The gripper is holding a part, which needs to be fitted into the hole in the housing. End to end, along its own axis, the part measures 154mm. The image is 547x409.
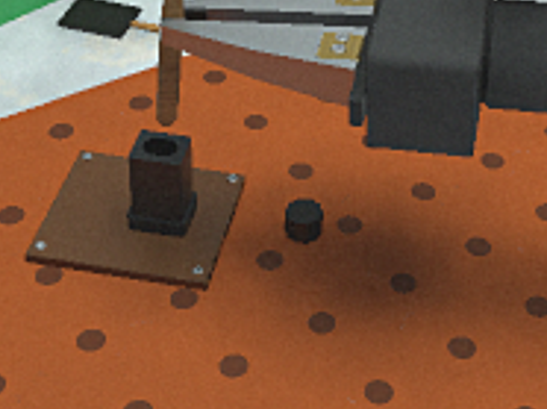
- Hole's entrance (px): [160, 146]
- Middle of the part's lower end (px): [166, 123]
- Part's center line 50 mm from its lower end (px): [170, 40]
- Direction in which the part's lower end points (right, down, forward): [-0.16, 0.78, 0.60]
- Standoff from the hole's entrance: 14 mm
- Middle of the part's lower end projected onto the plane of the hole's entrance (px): [167, 146]
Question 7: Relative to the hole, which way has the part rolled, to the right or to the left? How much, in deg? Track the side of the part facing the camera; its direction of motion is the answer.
Can't tell exactly from this view: somewhere between 1.0 deg left and 46.0 deg right. A closer look or another angle would help.
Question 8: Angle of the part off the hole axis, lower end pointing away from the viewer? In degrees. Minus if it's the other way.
4.3
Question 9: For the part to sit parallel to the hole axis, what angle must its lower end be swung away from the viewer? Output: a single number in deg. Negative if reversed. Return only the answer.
-4.3
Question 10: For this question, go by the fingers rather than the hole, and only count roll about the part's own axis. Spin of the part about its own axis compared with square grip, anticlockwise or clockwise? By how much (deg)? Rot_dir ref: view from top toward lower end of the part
Unclear from this view: somewhere between 9.0 deg clockwise and 39.0 deg anticlockwise. A closer look or another angle would help.
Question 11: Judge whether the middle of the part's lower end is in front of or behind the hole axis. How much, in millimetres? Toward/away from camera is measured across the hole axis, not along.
0 mm
